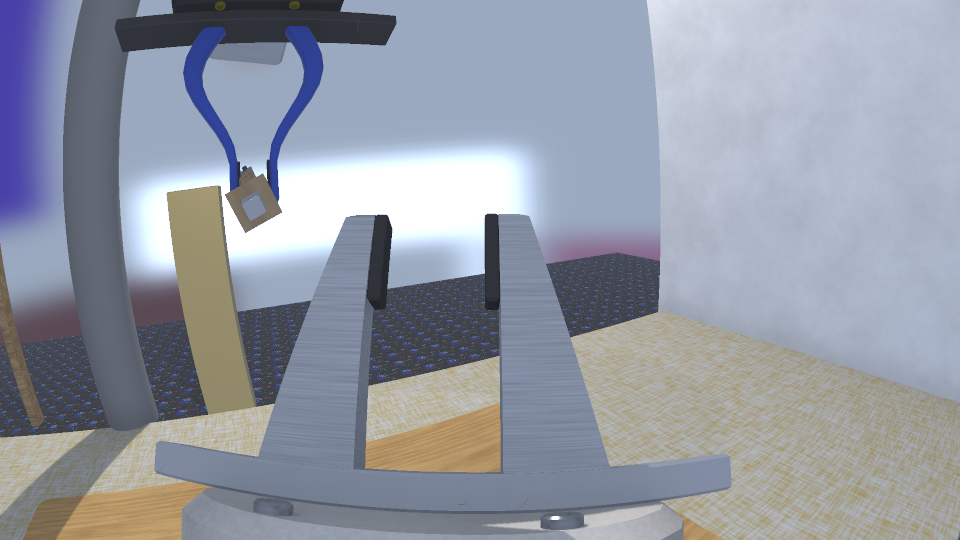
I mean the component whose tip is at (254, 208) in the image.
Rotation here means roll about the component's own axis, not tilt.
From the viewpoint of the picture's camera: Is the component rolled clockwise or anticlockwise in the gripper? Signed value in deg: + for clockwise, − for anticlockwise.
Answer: -24.4
